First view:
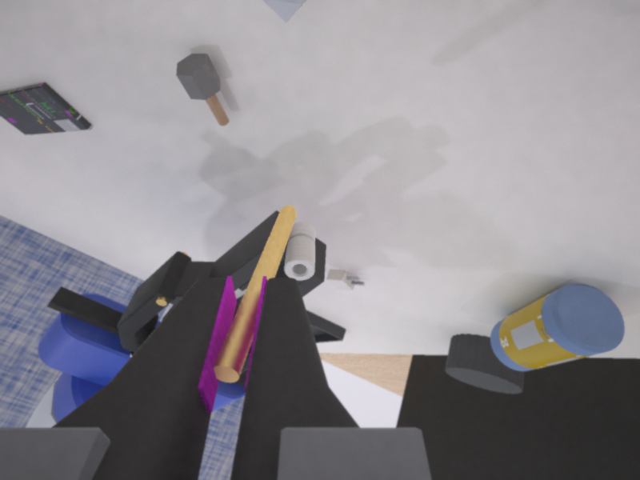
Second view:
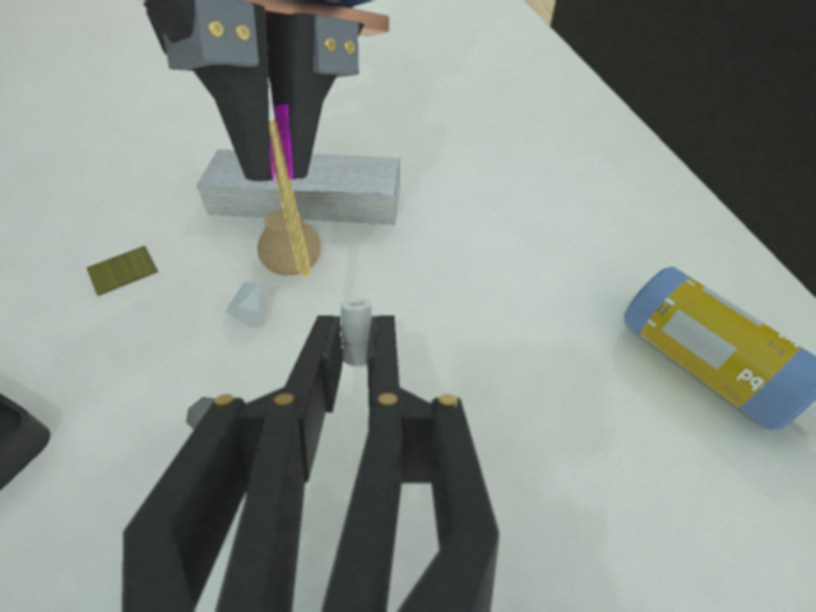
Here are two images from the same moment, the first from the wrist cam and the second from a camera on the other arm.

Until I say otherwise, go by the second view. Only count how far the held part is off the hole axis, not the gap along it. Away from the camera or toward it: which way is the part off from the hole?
away

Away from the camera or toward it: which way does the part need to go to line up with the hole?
toward

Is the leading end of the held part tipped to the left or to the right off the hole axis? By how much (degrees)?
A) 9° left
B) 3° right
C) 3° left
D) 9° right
D

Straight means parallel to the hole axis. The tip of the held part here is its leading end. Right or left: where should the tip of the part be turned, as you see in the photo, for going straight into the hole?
left

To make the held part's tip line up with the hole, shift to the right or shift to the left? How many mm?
right, 18.2 mm
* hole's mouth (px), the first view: (299, 270)
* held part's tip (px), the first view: (290, 208)
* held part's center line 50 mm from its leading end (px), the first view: (240, 336)
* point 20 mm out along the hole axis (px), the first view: (296, 313)
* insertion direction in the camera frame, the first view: [0.00, -0.64, 0.76]
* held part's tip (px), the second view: (305, 276)
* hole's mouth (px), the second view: (356, 302)
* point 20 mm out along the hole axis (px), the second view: (354, 248)
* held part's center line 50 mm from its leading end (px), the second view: (275, 146)
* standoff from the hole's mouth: 3.4 mm
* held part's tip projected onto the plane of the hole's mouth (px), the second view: (306, 284)
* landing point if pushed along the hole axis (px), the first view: (291, 201)

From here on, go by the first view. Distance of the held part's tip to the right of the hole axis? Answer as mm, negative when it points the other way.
-4.7

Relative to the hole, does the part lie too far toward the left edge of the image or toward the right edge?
It lies too far toward the left edge.

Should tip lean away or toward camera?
toward

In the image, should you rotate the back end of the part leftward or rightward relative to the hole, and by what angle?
Rightward, 8°

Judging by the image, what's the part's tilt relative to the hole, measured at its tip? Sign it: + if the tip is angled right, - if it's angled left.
8°
